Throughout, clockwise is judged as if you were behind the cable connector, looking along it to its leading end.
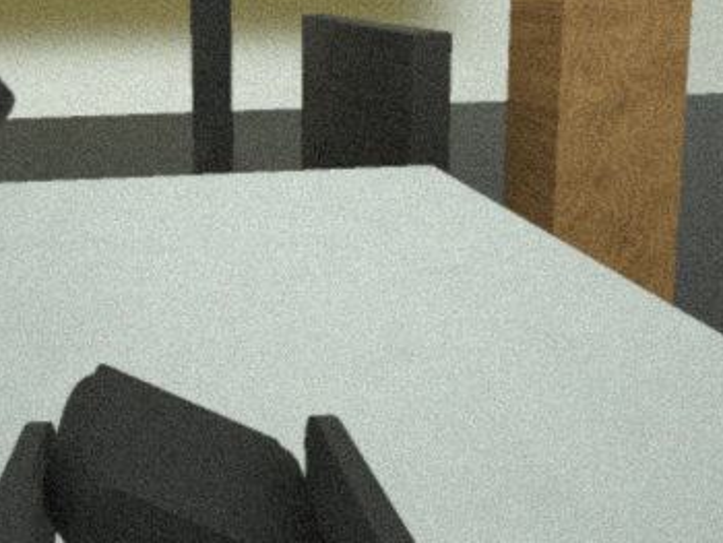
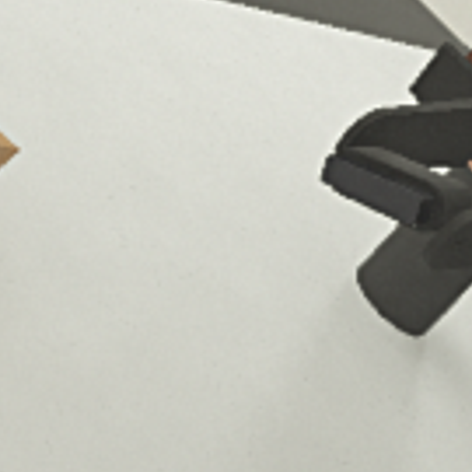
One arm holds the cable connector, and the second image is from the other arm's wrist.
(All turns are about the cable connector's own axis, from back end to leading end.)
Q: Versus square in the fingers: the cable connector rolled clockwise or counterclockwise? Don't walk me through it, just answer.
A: clockwise
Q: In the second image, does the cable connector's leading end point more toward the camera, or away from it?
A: toward
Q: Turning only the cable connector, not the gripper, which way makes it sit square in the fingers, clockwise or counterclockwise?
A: counterclockwise
